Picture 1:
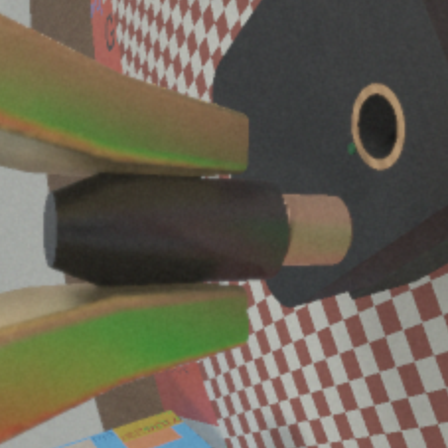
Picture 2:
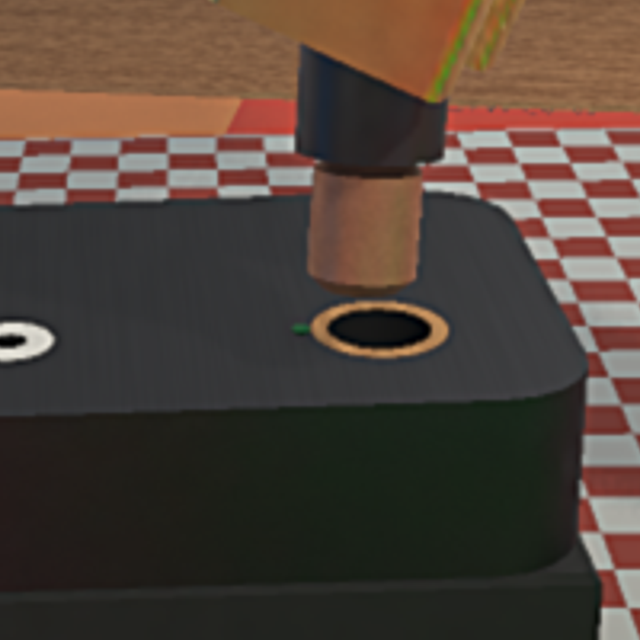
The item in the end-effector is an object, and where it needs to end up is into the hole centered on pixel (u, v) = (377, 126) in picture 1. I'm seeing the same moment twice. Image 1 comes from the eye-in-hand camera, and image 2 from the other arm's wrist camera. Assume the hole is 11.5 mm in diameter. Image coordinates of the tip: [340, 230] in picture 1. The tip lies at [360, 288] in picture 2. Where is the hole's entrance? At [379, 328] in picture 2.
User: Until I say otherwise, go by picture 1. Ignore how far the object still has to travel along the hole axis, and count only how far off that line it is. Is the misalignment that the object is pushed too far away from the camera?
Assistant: No
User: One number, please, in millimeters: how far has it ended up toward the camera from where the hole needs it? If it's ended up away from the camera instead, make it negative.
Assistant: +1.1 mm
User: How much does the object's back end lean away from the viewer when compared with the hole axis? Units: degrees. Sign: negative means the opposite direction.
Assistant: -0.4
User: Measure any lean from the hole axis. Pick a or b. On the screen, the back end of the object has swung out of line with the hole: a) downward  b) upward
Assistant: b
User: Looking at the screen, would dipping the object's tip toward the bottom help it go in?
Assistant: No
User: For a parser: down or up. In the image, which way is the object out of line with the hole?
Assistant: down
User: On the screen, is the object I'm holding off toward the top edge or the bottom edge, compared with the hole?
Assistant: bottom
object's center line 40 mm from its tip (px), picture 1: [99, 229]
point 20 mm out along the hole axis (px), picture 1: [277, 137]
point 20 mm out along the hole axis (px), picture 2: [383, 156]
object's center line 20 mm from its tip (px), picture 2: [372, 93]
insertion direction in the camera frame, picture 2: [0.04, 0.92, 0.39]
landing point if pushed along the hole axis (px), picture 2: [358, 390]
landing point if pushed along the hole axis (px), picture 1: [394, 218]
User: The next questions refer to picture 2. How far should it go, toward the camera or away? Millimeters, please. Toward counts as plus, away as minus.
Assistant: -15.9 mm
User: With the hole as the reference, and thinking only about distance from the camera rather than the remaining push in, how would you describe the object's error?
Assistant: Closer to the camera than the target
